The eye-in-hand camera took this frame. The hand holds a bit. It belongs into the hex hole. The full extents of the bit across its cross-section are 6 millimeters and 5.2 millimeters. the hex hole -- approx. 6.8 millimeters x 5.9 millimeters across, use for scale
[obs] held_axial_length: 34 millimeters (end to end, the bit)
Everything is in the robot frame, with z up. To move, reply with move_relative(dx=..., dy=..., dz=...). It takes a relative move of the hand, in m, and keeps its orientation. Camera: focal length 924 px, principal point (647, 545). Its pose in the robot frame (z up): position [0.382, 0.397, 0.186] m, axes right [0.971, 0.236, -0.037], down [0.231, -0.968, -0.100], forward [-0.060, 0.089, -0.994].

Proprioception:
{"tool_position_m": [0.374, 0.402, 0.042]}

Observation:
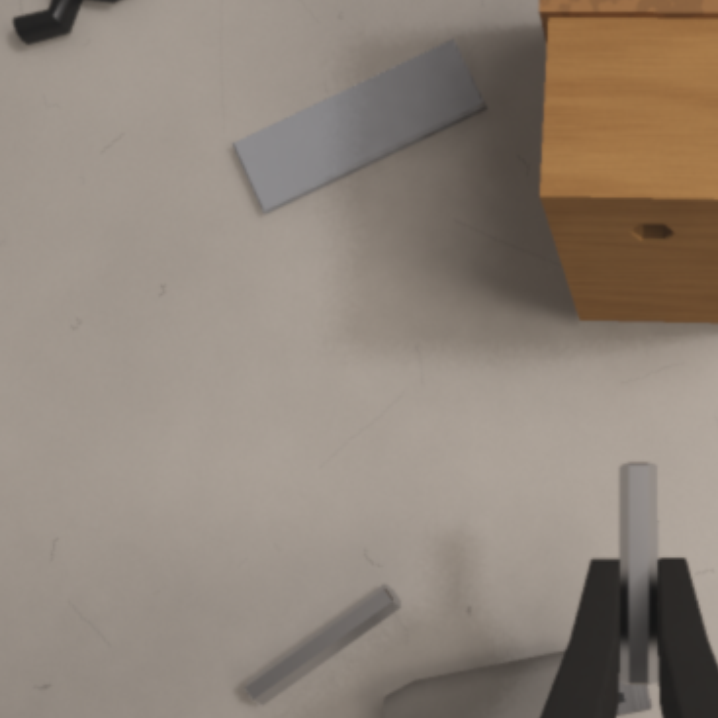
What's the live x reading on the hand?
0.374 m

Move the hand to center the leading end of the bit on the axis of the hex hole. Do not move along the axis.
move_relative(dx=0.001, dy=0.000, dz=0.000)

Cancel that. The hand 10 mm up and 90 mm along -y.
move_relative(dx=0.000, dy=-0.090, dz=0.010)
